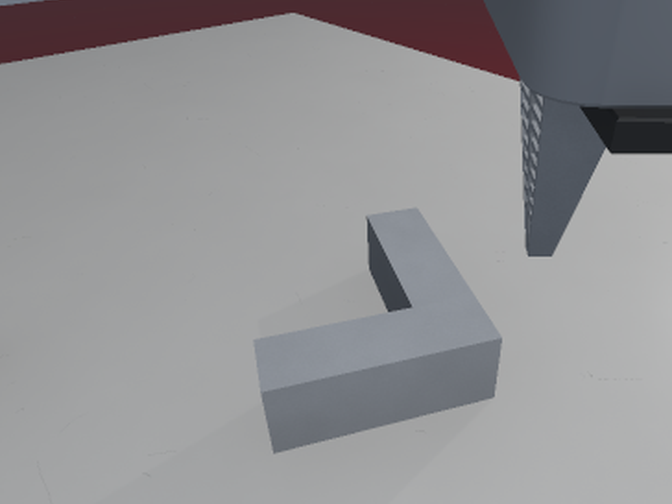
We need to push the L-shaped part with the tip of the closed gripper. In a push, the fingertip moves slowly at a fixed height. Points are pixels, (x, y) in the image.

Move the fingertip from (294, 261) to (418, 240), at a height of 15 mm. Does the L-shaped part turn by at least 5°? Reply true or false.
true
